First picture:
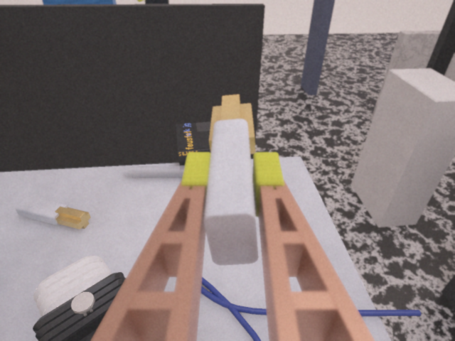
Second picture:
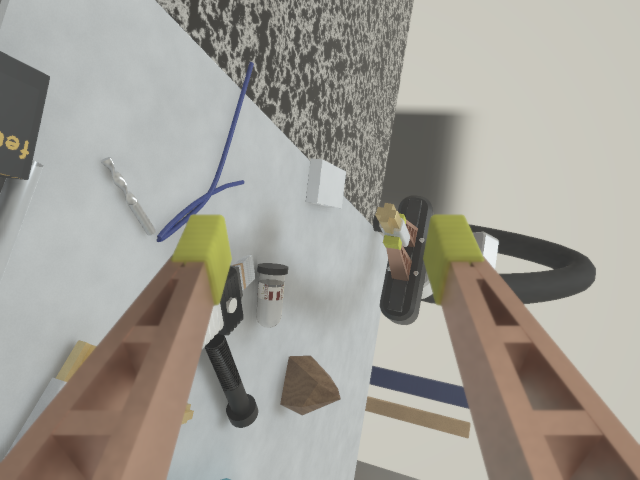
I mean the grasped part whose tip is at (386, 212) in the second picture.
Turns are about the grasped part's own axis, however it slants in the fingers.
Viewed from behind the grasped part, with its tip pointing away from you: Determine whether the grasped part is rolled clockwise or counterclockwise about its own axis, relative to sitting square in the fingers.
counterclockwise
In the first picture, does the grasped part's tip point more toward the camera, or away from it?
away
